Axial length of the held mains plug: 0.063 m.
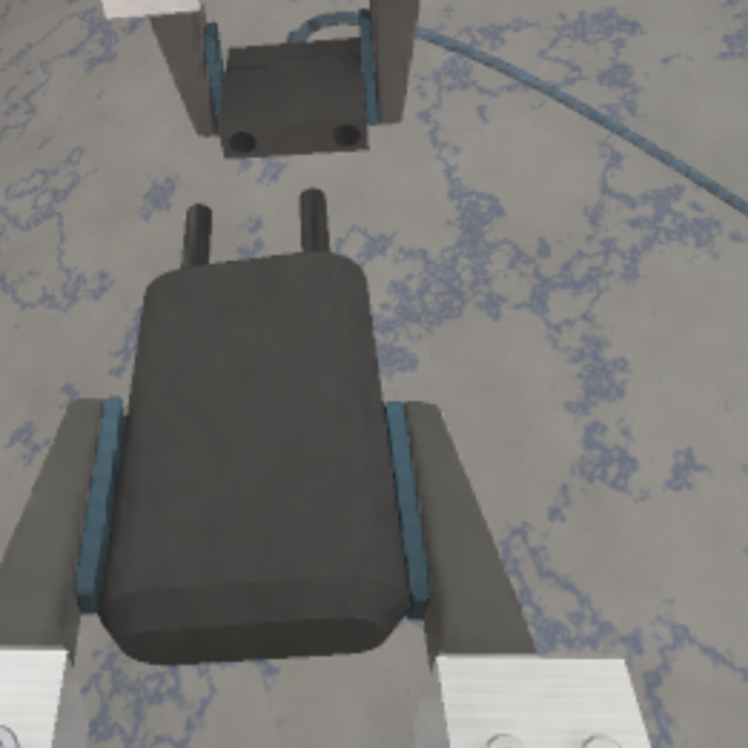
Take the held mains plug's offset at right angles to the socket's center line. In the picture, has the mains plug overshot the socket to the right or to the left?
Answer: It has overshot to the left.
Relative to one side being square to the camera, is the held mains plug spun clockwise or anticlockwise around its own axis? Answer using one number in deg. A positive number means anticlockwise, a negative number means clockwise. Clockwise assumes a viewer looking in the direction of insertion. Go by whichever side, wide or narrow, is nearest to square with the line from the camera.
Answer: 12
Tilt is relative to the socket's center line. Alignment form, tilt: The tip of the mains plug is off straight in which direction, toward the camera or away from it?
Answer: The tip is off straight by 2° away from the camera.
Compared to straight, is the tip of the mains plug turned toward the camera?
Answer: No
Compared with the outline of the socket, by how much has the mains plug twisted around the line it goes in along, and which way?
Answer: Anticlockwise, 3°.
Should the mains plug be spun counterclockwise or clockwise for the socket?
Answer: Clockwise
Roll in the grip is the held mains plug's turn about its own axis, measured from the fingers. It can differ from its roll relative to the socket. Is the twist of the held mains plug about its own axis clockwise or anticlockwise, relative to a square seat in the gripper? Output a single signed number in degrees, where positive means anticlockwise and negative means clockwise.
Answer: 12
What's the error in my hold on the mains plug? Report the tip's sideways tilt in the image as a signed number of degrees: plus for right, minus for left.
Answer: -3°
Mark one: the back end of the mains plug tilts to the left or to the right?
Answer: right
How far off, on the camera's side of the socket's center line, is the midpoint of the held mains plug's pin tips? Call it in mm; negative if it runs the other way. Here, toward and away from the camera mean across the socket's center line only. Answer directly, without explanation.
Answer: 0.4
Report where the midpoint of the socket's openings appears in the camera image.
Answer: [293, 139]
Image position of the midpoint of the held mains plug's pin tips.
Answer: [255, 203]
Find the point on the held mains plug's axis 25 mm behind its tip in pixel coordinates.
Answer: [254, 331]
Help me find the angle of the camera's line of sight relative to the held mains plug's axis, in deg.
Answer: 45
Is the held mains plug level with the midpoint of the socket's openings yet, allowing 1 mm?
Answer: no
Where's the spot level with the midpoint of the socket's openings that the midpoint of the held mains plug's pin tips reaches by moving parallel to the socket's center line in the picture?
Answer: [260, 136]
